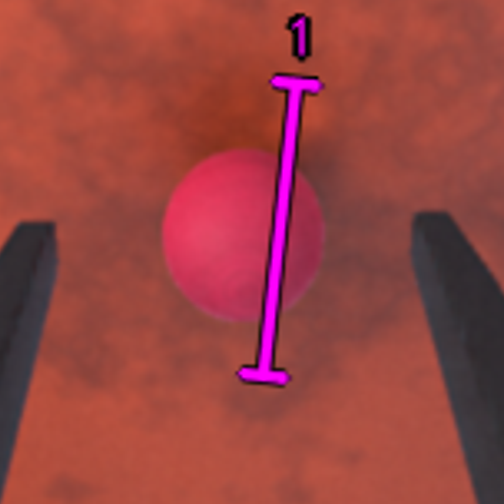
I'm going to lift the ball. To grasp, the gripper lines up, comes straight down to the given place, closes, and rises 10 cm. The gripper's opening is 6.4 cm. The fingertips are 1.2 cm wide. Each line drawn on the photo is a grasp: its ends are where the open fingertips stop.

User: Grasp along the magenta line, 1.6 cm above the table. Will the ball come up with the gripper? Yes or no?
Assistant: Yes
